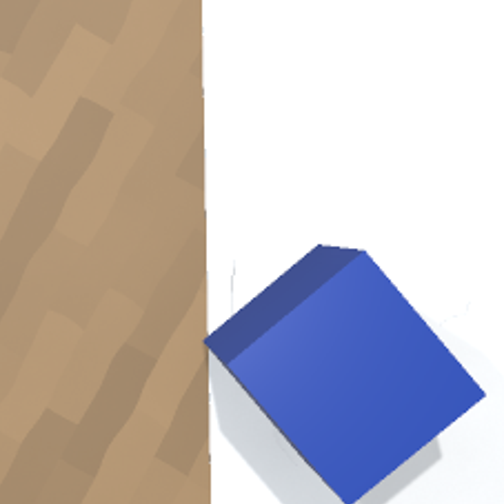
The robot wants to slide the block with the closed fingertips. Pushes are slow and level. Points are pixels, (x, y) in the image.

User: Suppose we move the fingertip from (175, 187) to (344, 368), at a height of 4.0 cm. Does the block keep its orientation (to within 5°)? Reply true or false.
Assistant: true
